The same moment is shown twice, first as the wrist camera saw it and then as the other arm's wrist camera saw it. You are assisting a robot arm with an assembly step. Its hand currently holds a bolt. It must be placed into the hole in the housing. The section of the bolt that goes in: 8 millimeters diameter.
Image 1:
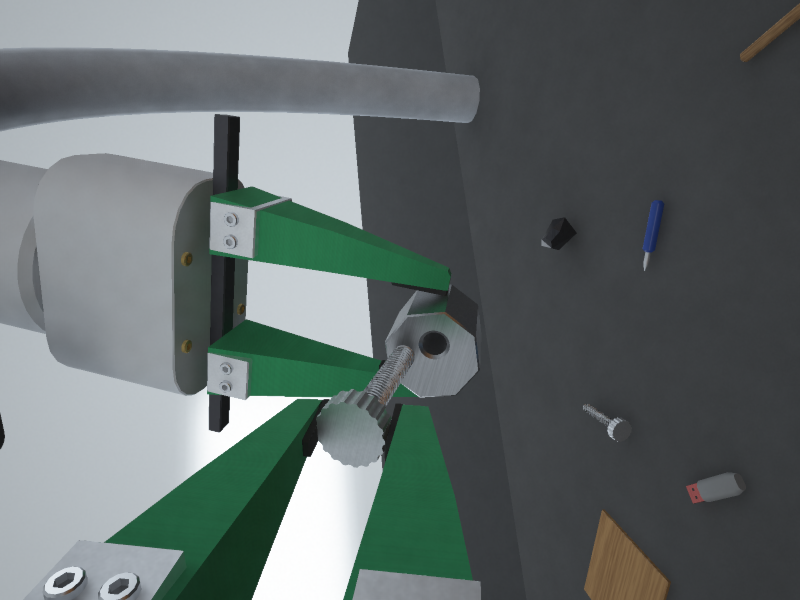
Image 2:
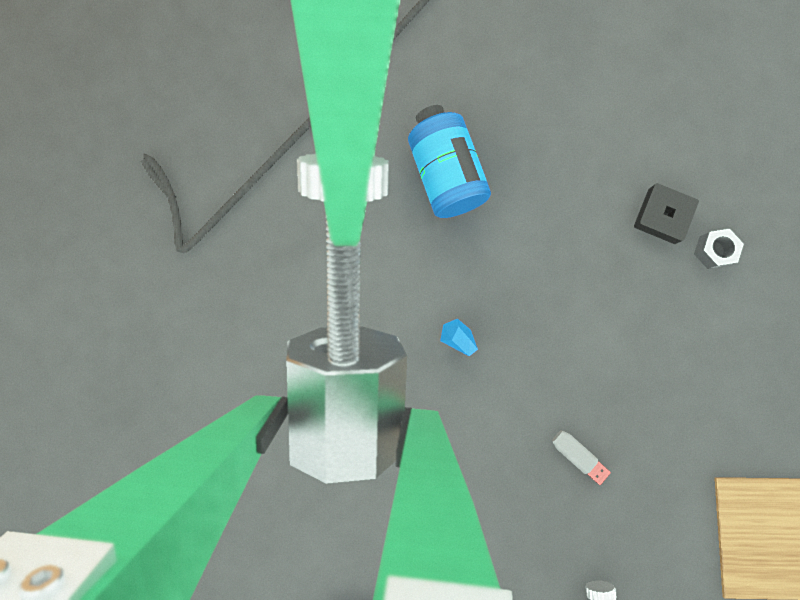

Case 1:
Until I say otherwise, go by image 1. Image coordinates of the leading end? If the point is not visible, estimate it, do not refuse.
(404, 355)
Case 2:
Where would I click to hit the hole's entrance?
(434, 345)
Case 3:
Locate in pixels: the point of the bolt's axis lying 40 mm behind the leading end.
(361, 417)
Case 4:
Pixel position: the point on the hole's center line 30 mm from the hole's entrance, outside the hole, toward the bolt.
(423, 388)
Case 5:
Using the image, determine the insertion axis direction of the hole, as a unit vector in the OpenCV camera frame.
[0.17, -0.32, 0.93]
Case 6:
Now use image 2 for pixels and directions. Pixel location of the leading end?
(343, 358)
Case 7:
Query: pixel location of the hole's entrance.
(329, 345)
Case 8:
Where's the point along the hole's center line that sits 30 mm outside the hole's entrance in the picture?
(329, 235)
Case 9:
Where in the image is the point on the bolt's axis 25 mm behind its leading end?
(343, 266)
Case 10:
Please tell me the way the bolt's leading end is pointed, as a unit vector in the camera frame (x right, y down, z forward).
[-0.05, 0.91, 0.42]
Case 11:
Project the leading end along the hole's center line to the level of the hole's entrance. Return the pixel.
(343, 361)
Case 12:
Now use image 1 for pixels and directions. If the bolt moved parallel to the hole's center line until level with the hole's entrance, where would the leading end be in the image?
(404, 354)
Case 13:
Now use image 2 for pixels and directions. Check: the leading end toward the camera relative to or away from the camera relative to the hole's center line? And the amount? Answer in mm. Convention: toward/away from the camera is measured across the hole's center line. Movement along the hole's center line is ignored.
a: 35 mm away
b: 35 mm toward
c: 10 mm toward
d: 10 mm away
c
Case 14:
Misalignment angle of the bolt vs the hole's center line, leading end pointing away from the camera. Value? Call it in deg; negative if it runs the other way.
7
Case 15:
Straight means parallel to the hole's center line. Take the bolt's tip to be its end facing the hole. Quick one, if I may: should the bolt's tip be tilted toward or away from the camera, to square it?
Toward
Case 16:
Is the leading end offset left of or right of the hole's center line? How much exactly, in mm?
right, 4 mm
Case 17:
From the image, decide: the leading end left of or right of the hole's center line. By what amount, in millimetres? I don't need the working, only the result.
right, 4 mm
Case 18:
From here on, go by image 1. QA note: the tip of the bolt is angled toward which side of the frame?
Right
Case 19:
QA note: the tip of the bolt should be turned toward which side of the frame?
Left
